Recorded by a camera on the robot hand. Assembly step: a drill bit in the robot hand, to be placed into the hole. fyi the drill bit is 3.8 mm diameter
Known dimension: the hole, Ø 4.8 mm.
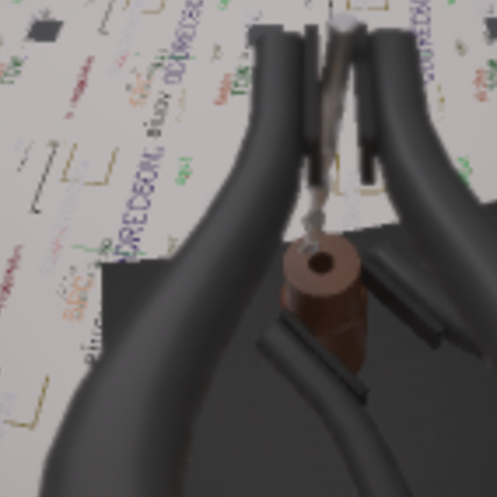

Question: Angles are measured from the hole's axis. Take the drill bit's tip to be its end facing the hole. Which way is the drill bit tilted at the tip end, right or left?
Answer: Left
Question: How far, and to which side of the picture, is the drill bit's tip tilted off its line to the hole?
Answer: 7° to the left
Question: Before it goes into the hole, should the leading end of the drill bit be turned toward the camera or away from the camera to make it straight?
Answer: away
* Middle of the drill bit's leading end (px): [308, 250]
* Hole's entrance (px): [321, 263]
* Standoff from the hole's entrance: 9.4 mm
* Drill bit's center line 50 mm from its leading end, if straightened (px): [294, 66]
